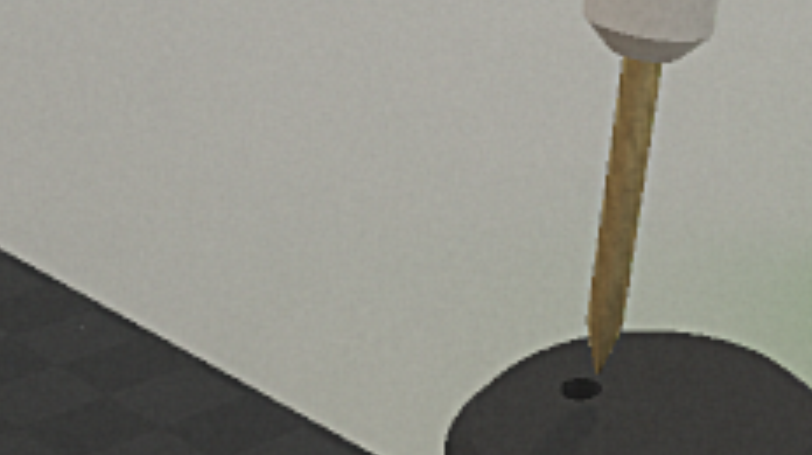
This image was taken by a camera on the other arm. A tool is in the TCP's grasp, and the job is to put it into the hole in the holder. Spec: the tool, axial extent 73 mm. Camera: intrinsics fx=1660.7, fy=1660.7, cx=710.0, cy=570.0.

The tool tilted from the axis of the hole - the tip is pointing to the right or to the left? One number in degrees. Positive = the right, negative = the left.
-10
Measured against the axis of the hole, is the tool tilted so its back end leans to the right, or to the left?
right
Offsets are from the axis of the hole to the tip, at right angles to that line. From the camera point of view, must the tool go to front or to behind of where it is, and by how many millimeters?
To behind, 1 mm
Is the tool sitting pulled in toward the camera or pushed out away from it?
Pulled in toward the camera, 1 mm.
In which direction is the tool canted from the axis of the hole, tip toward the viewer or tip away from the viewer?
toward
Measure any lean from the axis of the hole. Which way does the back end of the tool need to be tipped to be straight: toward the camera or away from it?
The back end needs to be tipped toward the camera.
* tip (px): (597, 372)
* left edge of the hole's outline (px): (559, 390)
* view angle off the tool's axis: 65 degrees
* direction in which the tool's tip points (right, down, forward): [-0.17, 0.84, 0.51]
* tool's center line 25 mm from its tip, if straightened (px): (581, 46)
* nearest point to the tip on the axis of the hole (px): (578, 367)
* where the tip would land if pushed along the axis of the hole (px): (598, 394)
